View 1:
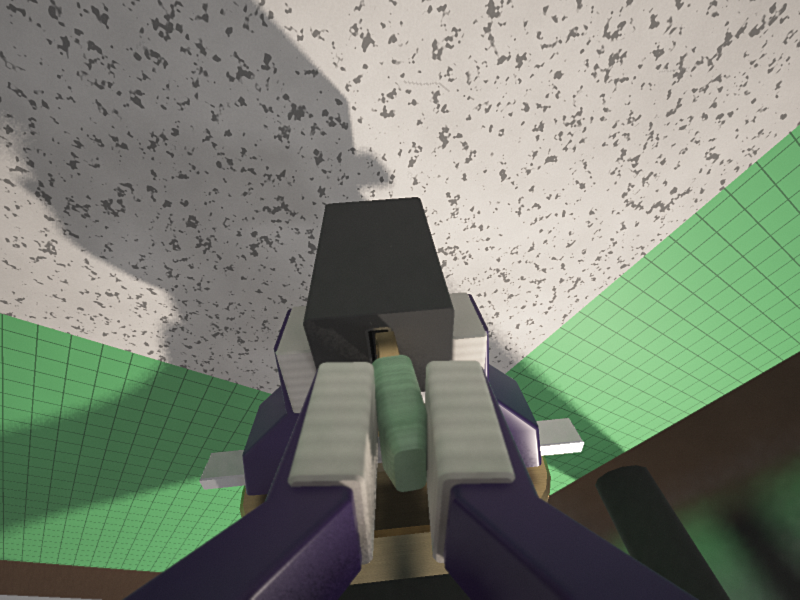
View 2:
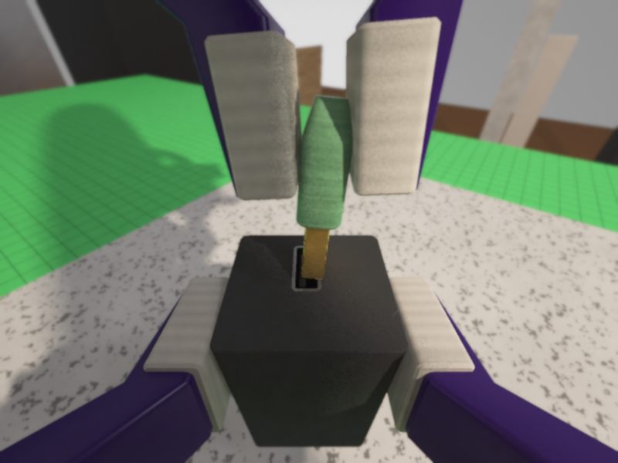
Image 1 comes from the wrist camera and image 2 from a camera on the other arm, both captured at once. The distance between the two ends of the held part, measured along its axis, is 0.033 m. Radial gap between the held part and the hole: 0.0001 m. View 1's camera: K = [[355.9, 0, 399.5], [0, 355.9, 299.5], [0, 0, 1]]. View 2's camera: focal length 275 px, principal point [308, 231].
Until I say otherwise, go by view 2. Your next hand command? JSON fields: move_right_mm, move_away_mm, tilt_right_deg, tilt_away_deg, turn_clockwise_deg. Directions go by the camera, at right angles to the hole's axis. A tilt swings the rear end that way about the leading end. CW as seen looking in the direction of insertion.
{"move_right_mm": -1.3, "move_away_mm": 0.2, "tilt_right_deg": -5, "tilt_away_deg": -13, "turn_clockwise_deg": -1}

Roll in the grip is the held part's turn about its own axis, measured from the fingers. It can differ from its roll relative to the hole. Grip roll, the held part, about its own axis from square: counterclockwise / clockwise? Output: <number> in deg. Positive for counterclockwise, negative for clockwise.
2
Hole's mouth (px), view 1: [380, 347]
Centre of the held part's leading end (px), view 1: [385, 352]
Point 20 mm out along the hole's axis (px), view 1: [384, 421]
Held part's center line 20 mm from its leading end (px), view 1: [398, 412]
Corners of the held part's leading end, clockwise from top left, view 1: [374, 332], [393, 330], [396, 371], [378, 373]
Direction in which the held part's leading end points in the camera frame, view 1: [-0.15, -0.44, 0.88]
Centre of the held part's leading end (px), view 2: [312, 262]
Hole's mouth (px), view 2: [306, 266]
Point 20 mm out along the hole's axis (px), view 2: [305, 189]
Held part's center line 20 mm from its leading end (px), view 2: [322, 173]
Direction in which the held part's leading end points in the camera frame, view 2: [-0.09, 0.89, 0.46]
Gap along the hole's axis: 2 mm
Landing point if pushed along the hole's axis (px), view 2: [312, 267]
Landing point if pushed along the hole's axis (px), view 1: [385, 348]
